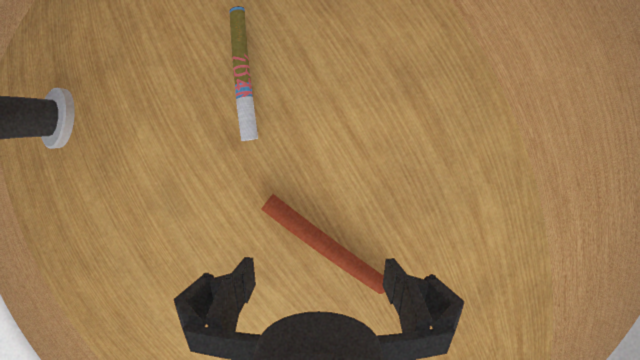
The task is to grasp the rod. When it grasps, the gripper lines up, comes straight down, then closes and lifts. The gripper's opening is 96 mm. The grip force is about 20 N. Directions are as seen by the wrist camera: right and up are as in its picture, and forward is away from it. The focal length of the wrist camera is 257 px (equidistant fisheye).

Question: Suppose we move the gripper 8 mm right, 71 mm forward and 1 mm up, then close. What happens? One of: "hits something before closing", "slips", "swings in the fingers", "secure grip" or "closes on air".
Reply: secure grip

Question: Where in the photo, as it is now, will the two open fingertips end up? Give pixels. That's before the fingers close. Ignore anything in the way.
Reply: (279, 247) and (374, 247)
